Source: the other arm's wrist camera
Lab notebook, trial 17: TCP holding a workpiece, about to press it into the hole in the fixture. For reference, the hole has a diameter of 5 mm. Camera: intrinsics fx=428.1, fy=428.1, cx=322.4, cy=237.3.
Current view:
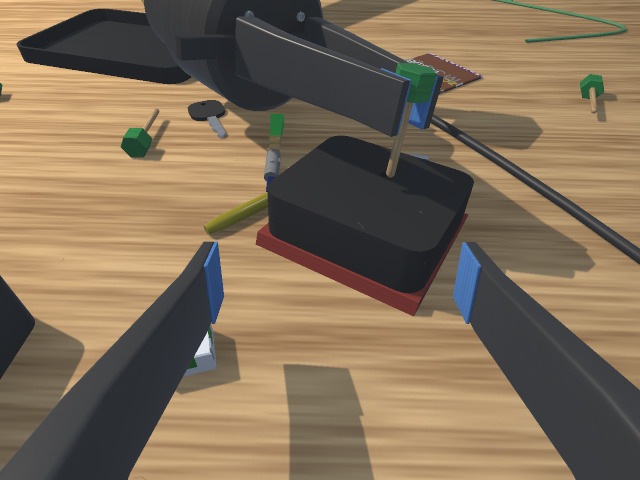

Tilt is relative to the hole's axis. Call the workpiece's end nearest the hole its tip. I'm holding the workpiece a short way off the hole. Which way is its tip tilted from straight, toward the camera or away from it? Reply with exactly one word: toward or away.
toward

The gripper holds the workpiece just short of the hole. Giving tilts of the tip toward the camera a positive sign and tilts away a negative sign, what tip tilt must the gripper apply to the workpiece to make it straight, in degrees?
-5.1°

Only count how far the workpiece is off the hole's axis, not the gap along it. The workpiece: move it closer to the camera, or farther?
Farther

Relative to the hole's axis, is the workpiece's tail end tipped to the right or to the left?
right

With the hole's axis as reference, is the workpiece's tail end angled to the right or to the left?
right

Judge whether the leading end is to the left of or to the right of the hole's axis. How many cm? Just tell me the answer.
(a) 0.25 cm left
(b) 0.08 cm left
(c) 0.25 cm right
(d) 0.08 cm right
c

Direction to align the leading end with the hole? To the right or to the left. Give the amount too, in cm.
0.25 cm left
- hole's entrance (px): [384, 174]
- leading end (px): [389, 176]
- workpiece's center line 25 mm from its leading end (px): [402, 126]
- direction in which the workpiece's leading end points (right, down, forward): [-0.14, 0.81, 0.58]
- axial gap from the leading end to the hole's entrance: 0.67 cm
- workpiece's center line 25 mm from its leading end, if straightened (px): [398, 127]
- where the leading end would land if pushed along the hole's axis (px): [387, 188]
